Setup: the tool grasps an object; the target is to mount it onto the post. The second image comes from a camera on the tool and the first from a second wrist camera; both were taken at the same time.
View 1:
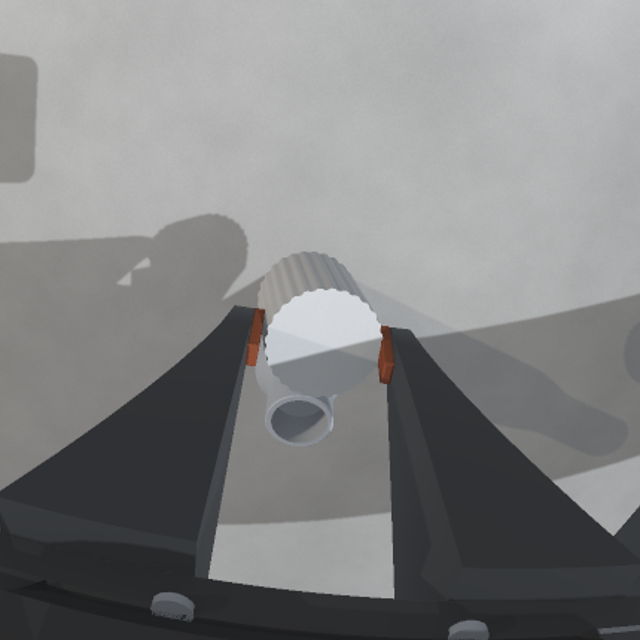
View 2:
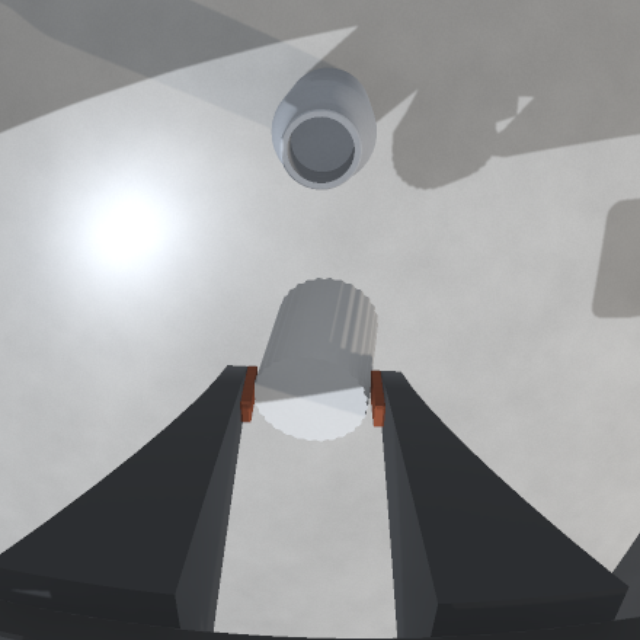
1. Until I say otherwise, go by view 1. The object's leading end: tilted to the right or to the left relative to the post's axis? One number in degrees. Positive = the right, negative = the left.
-7

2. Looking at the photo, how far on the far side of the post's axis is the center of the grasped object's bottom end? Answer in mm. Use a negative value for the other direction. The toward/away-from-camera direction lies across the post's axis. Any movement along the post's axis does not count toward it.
-43.5

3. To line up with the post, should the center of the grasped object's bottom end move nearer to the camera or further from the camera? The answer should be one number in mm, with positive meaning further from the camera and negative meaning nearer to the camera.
43.5

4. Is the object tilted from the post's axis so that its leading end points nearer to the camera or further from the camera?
Further
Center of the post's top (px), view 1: (299, 422)
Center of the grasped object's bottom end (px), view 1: (307, 299)
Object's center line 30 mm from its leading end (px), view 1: (323, 343)
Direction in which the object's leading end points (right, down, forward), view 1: [-0.15, -0.13, 0.98]
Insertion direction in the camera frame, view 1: [-0.02, -0.30, 0.95]
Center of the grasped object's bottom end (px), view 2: (328, 319)
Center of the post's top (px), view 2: (320, 150)
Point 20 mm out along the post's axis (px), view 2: (317, 167)
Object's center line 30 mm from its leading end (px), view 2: (310, 398)
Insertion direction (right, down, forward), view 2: [0.02, -0.28, 0.96]
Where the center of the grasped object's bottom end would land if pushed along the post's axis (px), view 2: (328, 314)
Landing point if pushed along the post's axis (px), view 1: (307, 293)
